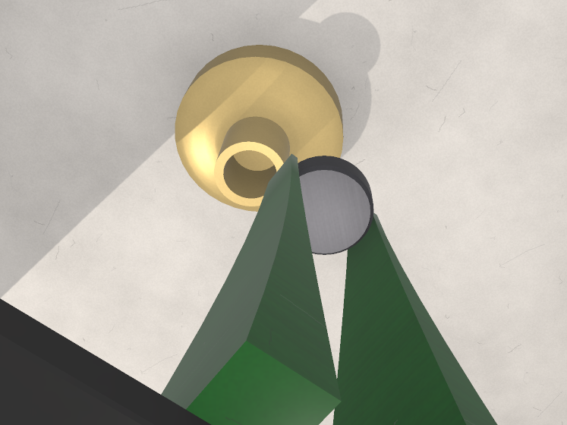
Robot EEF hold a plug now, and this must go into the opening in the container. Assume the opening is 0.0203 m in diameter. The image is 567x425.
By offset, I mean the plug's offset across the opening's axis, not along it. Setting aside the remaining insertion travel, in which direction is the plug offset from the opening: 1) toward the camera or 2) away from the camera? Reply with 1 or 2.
1
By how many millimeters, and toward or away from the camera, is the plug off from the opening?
23 mm toward the camera.
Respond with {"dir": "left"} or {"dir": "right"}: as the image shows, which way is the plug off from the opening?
{"dir": "right"}
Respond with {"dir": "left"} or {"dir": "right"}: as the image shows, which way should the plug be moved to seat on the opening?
{"dir": "left"}
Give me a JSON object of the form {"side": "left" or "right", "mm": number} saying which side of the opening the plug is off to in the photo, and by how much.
{"side": "right", "mm": 25}
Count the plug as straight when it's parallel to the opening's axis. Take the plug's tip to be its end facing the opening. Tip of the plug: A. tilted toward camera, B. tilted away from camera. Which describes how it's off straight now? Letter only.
B
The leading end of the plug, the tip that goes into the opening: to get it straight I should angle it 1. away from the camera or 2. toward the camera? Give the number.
2
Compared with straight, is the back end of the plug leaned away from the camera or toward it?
Toward the camera
